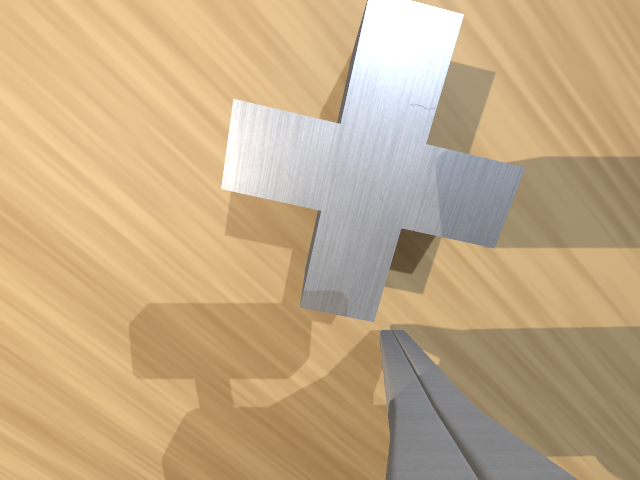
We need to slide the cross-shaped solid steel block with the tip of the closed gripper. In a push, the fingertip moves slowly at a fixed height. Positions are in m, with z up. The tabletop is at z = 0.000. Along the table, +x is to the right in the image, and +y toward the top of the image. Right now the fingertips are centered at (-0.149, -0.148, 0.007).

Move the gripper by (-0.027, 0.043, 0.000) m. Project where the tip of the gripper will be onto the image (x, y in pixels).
(326, 230)

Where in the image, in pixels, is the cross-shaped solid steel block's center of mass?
(362, 176)

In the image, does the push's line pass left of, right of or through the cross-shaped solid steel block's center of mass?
Left of it

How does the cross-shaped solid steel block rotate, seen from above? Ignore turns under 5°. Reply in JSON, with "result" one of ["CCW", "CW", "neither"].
{"result": "CW"}
